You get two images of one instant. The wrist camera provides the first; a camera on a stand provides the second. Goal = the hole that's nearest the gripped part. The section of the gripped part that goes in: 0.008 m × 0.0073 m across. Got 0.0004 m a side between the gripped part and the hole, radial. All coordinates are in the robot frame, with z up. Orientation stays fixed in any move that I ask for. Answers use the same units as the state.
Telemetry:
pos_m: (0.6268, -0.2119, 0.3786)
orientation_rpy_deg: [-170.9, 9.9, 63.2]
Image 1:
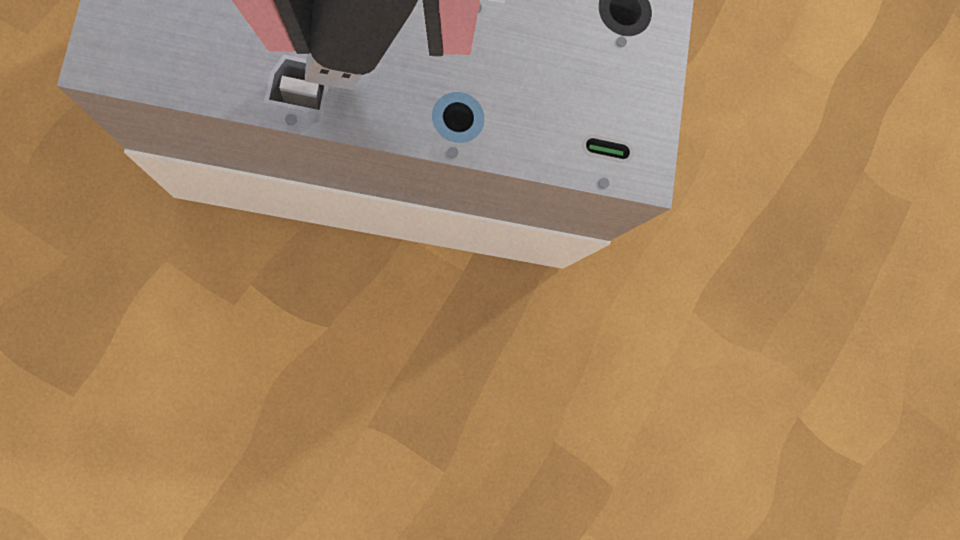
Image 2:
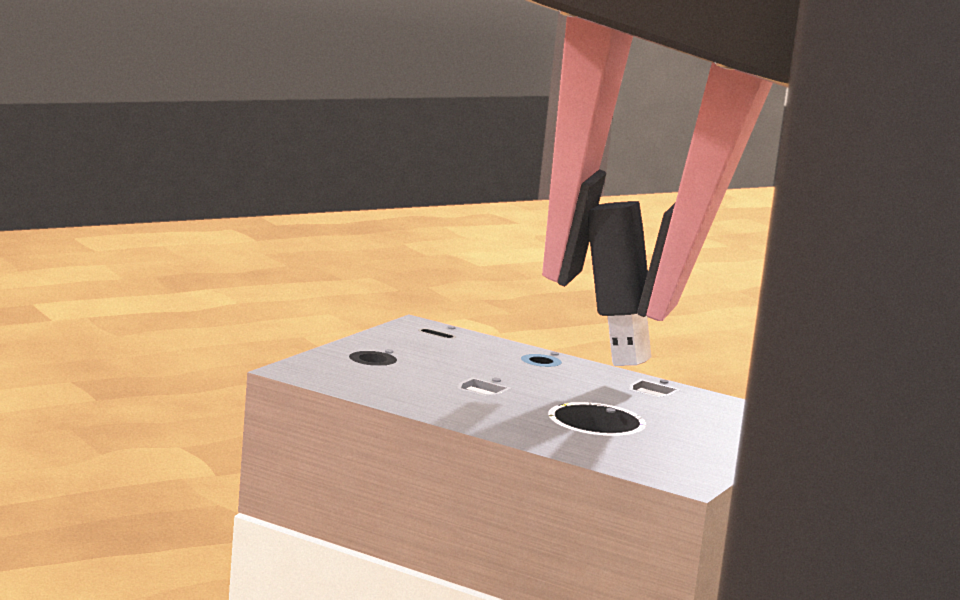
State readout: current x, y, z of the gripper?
(0.6268, -0.2119, 0.3786)
